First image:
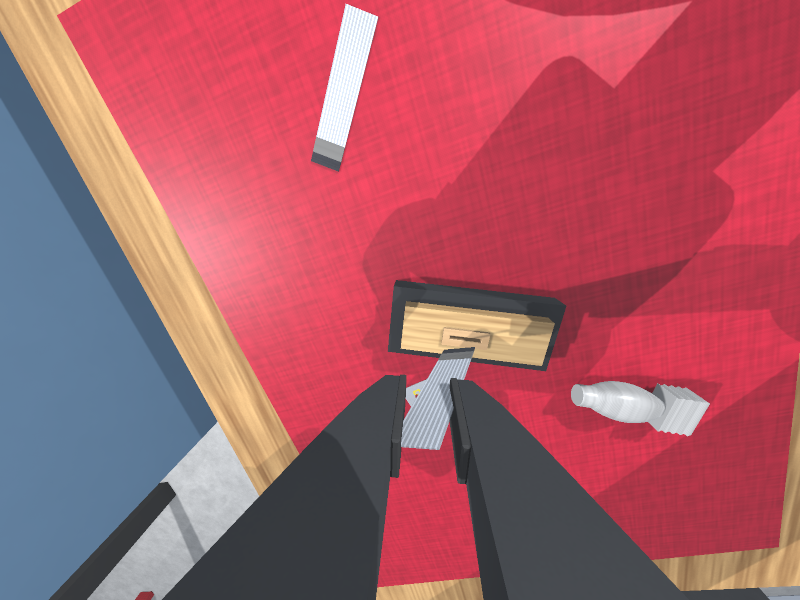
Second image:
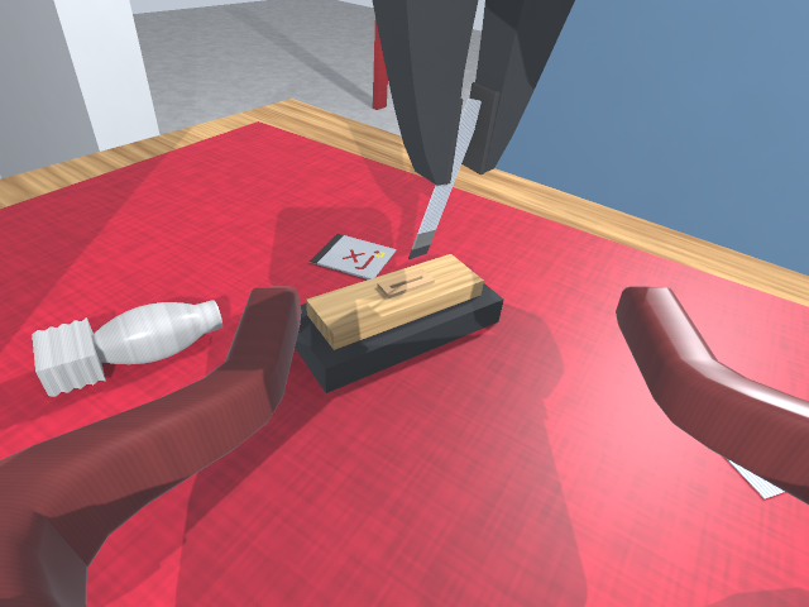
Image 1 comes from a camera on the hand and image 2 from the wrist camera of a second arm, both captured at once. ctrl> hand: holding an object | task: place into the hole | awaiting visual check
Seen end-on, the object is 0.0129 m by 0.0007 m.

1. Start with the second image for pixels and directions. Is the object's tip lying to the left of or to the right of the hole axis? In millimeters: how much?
3 mm right
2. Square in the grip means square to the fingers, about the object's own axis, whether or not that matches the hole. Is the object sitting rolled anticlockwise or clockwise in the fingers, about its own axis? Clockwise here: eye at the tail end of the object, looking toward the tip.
anticlockwise
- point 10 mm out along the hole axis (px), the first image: [469, 350]
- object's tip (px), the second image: [417, 256]
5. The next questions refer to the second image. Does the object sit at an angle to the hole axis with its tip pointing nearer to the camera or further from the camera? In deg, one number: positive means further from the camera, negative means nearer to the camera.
-11
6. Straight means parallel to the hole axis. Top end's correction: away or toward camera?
toward
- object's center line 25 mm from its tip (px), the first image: [444, 380]
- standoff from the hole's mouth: 10 mm
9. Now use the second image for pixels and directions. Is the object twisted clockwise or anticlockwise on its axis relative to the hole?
anticlockwise
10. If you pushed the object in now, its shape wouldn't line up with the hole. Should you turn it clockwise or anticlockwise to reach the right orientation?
Turn it clockwise.
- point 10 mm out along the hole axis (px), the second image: [408, 259]
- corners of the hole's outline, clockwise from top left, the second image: [389, 285], [420, 275], [423, 277], [391, 287]
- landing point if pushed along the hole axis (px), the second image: [415, 278]
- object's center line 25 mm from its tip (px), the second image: [442, 192]
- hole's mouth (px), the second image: [406, 281]
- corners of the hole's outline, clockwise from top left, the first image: [450, 335], [481, 339], [481, 342], [449, 339]
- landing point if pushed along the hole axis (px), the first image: [456, 338]
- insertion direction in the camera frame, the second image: [-0.07, 0.78, 0.62]
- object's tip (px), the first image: [459, 349]
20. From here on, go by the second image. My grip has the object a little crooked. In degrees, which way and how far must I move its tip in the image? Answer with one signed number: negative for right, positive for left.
-14°
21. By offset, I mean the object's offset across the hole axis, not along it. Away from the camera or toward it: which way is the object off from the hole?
away
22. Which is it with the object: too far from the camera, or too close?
Too far from the camera, 2 mm.
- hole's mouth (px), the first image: [465, 339]
